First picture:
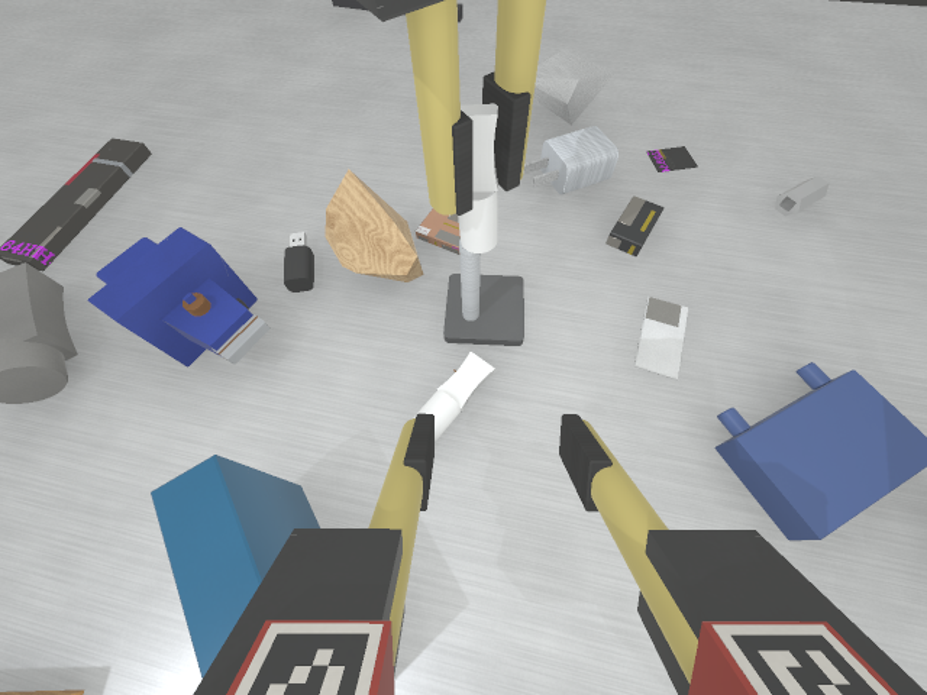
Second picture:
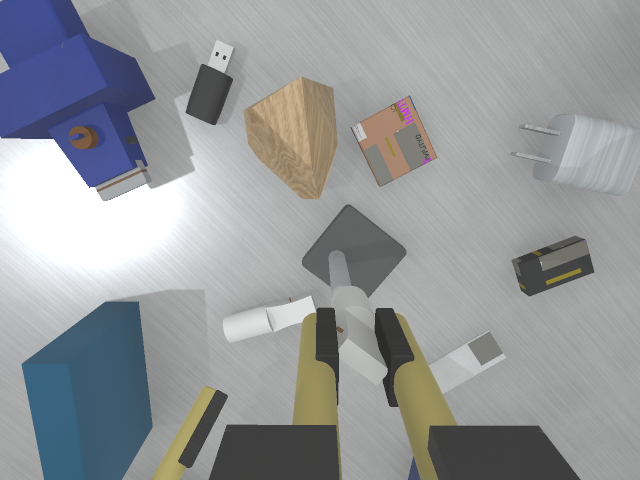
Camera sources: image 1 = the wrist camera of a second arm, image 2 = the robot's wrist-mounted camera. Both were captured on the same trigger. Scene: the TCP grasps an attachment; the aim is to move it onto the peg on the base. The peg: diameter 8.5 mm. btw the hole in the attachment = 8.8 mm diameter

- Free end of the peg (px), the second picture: (342, 296)
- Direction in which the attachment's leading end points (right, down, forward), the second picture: [0.01, -0.16, 0.99]
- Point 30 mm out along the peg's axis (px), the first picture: (469, 176)
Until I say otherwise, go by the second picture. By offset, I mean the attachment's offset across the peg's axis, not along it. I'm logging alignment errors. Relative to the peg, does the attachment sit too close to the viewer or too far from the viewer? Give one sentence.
It sits too far from the viewer.
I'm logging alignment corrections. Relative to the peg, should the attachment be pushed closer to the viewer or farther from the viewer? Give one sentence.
It should be pushed closer to the viewer.
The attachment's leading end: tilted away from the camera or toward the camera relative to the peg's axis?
Away
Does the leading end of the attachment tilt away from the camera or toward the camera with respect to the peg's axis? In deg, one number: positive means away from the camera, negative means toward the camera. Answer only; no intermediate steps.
5
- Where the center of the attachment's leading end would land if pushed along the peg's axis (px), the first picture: (479, 243)
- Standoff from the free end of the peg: 1.4 mm
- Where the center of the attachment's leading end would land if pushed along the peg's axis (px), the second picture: (349, 302)
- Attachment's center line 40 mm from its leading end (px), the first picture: (473, 139)
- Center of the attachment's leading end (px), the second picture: (349, 303)
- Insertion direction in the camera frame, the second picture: [0.00, -0.24, 0.97]
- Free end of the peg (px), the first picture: (469, 242)
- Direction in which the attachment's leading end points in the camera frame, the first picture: [0.08, 0.51, 0.85]
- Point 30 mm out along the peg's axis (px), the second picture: (348, 332)
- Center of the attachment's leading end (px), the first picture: (479, 240)
